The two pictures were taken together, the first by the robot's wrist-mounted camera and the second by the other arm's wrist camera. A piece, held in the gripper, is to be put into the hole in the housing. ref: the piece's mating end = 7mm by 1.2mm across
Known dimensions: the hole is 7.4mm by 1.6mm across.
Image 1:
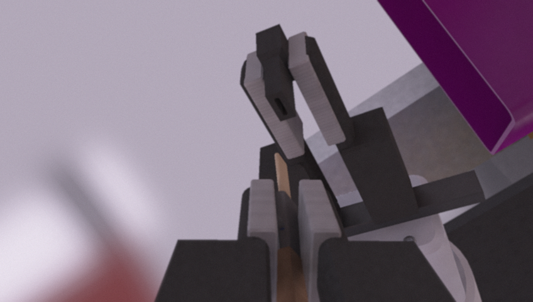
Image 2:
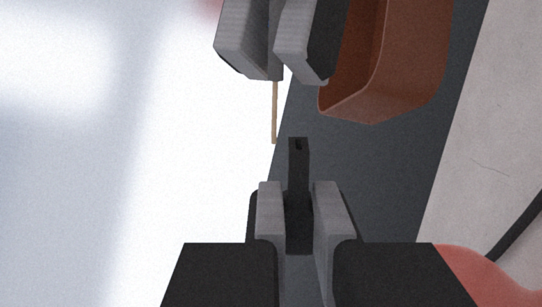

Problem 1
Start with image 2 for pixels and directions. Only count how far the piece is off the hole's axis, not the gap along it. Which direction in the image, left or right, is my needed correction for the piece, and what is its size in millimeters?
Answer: Right, 5.9 mm
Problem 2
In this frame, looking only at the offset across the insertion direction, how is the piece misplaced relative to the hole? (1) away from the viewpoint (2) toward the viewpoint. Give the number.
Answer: 2
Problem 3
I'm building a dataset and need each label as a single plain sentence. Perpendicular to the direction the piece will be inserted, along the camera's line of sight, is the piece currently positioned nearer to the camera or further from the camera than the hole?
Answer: It is positioned nearer to the camera.
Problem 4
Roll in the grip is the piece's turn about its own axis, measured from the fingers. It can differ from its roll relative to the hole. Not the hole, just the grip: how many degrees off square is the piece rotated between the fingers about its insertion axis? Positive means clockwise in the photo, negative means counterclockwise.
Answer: -25.8°
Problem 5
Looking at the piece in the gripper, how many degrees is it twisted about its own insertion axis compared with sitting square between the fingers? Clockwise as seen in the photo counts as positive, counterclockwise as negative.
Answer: -25.8°
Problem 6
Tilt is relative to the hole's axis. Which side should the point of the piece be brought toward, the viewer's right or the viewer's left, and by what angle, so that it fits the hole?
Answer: The viewer's right, 1.6°
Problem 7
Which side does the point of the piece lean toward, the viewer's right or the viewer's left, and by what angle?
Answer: The viewer's left, 1.6°
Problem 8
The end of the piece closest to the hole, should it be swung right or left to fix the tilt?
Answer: It should be swung right.
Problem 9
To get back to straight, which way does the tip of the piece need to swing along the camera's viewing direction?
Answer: Toward the camera
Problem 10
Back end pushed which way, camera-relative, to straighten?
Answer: Away from the camera.
